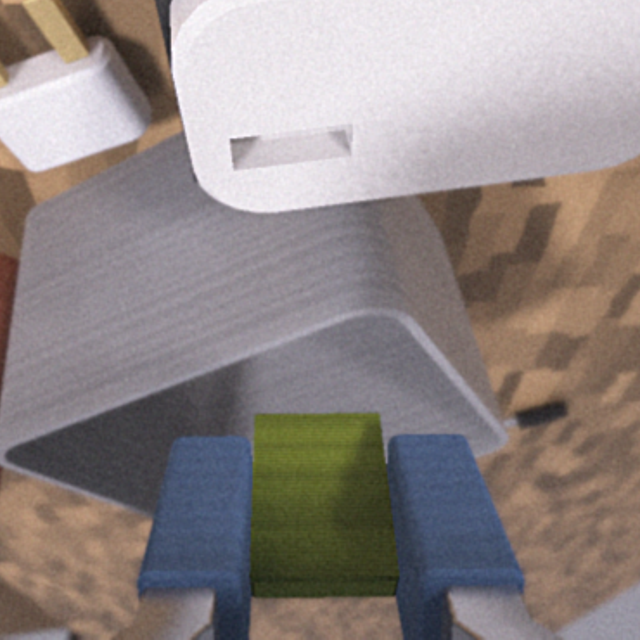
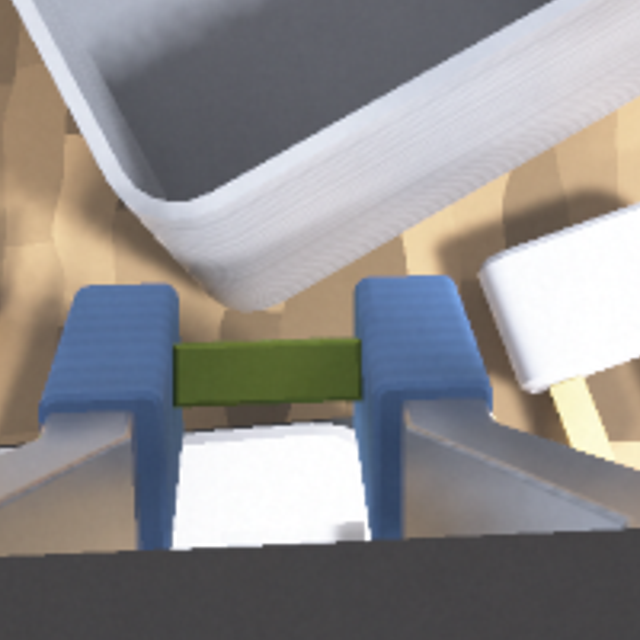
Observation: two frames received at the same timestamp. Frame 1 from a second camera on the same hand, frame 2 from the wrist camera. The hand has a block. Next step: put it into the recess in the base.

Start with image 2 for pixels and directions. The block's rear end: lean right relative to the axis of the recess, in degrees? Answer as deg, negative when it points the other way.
7

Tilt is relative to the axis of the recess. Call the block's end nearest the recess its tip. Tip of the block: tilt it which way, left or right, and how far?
7° to the right

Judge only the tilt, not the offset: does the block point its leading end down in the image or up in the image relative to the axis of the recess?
Up

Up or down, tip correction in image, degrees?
Down 9°

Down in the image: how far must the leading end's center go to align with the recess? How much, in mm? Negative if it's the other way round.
19

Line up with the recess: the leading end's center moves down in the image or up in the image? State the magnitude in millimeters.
19 mm down

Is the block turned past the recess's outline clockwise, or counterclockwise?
clockwise

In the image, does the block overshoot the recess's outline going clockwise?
Yes.

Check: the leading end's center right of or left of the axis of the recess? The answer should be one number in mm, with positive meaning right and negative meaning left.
1

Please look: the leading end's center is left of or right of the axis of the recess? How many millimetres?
1 mm right
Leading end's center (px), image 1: (316, 422)
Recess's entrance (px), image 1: (291, 147)
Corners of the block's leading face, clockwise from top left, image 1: (257, 413), (376, 412), (373, 431), (259, 432)
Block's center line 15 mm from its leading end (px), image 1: (321, 526)
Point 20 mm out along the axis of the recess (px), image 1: (311, 251)
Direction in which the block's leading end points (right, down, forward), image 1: [0.00, -0.67, 0.74]
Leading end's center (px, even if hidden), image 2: (268, 366)
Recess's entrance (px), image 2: (293, 553)
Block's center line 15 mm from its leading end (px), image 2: (268, 370)
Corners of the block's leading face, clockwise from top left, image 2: (191, 346), (343, 341), (344, 386), (191, 391)
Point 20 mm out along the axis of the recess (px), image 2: (276, 554)
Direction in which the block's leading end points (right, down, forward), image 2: [-0.07, 0.18, 0.98]
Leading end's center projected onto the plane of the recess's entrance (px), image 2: (300, 400)
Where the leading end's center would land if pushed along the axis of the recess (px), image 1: (285, 227)
